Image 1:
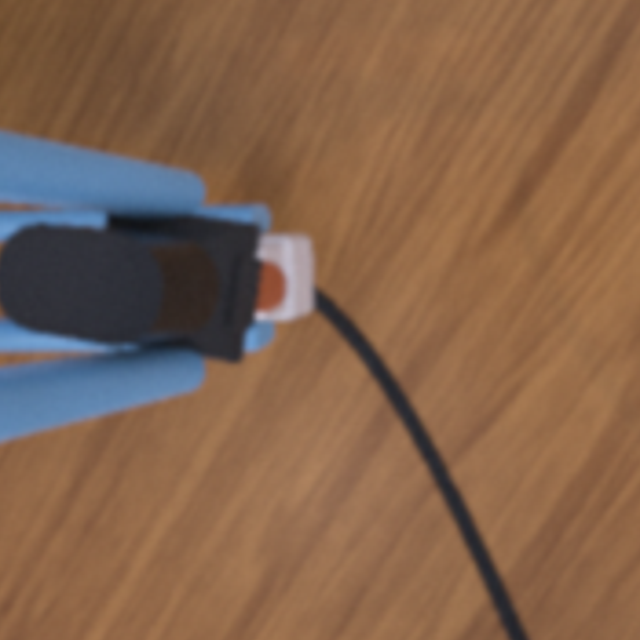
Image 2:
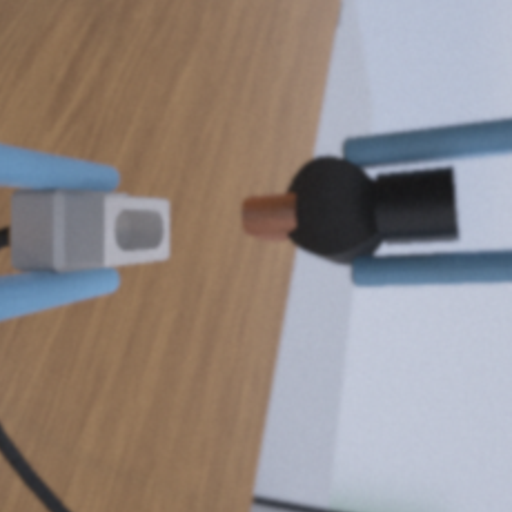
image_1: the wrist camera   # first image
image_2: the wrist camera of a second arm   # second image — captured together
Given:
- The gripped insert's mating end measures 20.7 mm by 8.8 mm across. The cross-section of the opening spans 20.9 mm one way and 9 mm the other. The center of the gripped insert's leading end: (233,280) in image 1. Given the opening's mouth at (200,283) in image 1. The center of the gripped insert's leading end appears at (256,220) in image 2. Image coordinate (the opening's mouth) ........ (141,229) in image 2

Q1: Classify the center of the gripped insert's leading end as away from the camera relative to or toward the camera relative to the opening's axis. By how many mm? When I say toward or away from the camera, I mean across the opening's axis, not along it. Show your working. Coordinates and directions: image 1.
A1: Image 1: tip at (233,280), opening at (200,283)
Image 2: tip at (256,220), opening at (141,229)
Let g be the gap along the axis, d the offset away from image 1's camera, and s the offset downward in image 1
s ≈ 0.6 mm
In image 1 it looks -5.2 mm out along the axis: 0.46 g + 0.89 d = -5.2
In image 2 it looks 26.5 mm out along the axis: 0.86 g - 0.51 d + 0.09 s = 26.5
Solving: g = 20.9 mm, d = -16.6 mm
Answer: toward, 16.6 mm
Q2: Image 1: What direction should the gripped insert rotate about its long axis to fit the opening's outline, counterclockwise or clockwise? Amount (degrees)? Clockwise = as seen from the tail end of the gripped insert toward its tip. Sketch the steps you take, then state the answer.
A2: Across its tip, its midline runs from (229,304) to (236,256)
Matched to the opening, that would run from (233,305) to (232,255)
So it's rolled about 9° clockwise
Answer: counterclockwise, 9 degrees
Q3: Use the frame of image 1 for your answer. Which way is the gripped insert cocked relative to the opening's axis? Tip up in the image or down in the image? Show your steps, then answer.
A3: Tip at (233,280)
30 mm back along its center line: (137,282)
If it were straight, that would be at (139,297)
The difference has a component of 15.2 px up in the image
At about 7.27 px/mm, that's 15.2 / 7.27 = 2.1 mm
Its tail end leans asin(2.1 / 30) = 4° that way, so its tip points down in the image
Answer: down
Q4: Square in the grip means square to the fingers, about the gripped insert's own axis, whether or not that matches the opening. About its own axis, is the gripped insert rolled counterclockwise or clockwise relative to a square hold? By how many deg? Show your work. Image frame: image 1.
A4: Across its tip, its midline runs from (229,304) to (236,256)
Square in the fingers, that would run from (233,305) to (233,255)
So it's rolled about 8° clockwise
Answer: clockwise, 8 degrees
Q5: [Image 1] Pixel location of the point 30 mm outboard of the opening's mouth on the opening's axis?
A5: (115,298)
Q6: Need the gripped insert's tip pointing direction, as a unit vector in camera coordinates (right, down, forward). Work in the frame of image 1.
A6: [0.22, -0.01, 0.97]
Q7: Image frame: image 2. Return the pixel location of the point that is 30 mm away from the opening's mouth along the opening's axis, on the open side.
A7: (271,230)
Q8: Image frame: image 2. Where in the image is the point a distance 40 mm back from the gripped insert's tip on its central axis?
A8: (436,206)
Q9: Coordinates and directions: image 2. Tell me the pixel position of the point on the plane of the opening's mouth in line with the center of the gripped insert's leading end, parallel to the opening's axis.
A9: (176,220)
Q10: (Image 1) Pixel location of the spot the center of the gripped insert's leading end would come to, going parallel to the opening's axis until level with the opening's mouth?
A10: (280,271)
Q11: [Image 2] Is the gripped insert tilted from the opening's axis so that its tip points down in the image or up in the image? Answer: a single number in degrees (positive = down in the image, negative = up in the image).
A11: +4
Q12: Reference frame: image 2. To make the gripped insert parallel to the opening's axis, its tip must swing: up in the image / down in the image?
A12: up
